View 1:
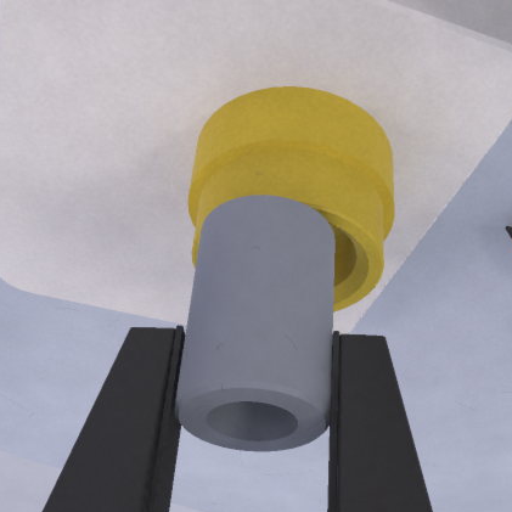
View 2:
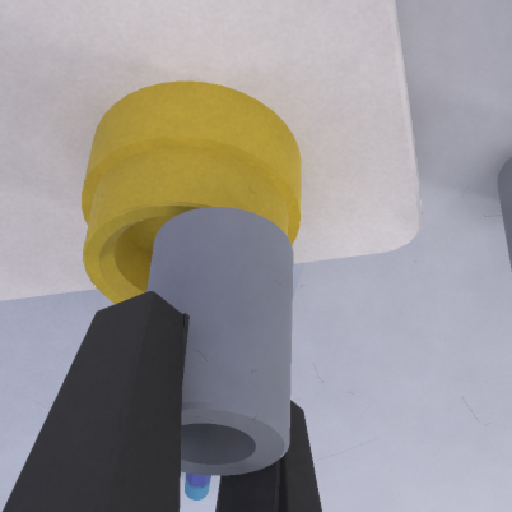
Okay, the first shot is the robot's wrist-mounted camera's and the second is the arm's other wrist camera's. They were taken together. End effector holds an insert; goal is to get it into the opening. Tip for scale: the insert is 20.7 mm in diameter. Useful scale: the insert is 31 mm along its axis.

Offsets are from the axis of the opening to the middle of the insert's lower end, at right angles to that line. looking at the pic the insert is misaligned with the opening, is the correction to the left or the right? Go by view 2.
to the left
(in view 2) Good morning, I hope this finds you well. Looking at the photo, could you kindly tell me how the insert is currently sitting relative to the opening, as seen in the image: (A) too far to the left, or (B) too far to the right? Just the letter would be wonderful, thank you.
B
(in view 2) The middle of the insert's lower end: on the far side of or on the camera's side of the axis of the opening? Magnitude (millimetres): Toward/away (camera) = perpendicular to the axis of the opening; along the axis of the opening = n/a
Camera's side, 8.3 mm
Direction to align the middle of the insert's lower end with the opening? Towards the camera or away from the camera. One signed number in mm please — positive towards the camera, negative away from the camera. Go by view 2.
-8.3
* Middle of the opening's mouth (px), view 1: (288, 266)
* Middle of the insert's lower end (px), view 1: (268, 239)
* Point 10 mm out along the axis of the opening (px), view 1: (284, 317)
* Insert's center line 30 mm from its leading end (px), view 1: (252, 416)
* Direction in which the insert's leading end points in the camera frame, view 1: [0.02, -0.83, 0.56]
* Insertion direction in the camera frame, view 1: [0.02, -0.83, 0.56]
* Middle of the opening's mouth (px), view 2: (185, 272)
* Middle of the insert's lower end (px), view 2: (223, 253)
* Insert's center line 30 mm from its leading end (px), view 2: (208, 438)
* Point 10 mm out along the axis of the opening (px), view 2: (179, 325)
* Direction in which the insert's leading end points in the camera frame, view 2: [0.02, -0.83, 0.56]
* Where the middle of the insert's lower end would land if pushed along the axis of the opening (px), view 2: (224, 242)
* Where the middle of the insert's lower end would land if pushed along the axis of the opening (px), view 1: (269, 229)
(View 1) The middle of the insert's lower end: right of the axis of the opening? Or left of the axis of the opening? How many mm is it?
Left, 3.5 mm
